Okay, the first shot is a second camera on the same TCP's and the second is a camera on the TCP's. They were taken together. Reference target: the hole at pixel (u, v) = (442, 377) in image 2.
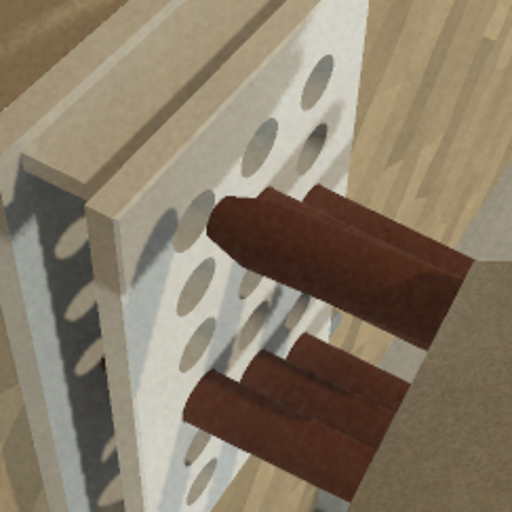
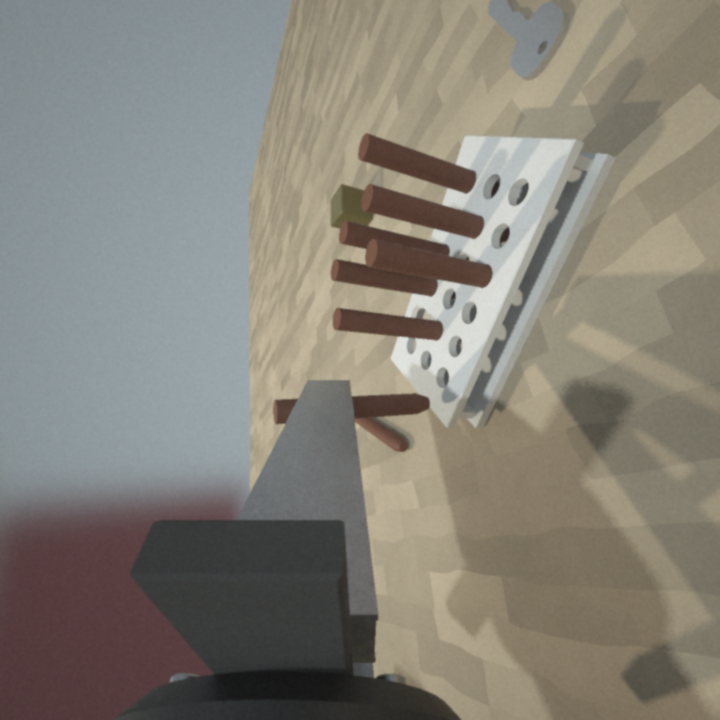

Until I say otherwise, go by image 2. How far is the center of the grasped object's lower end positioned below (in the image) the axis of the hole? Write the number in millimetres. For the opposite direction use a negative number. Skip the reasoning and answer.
10.0
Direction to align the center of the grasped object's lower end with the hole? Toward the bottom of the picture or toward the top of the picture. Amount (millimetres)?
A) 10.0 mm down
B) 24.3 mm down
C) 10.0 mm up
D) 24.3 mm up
C
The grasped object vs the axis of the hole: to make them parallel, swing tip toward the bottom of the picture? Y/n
Yes
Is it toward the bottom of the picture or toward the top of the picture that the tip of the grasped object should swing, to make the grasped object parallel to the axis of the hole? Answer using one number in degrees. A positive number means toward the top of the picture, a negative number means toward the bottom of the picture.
-4
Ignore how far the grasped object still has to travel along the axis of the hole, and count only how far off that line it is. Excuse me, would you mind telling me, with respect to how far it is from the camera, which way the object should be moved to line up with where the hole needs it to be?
Nearer the camera
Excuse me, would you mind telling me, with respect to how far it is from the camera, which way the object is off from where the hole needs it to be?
Too far from the camera
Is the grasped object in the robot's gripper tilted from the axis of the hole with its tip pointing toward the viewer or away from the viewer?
Toward
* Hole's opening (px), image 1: [194, 221]
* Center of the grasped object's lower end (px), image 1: [219, 217]
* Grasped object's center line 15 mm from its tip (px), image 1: [343, 268]
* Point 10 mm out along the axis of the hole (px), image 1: [270, 258]
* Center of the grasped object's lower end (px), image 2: [426, 403]
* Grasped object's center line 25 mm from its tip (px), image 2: [366, 406]
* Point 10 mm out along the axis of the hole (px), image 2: [420, 376]
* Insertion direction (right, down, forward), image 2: [0.90, 0.06, 0.43]
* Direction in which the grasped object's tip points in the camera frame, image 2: [0.92, -0.01, 0.38]
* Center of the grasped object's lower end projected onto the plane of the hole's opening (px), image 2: [439, 403]
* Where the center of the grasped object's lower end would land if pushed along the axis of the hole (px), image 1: [171, 193]
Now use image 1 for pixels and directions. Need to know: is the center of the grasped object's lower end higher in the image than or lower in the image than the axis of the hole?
Higher
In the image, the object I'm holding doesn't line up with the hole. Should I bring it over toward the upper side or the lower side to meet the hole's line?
lower
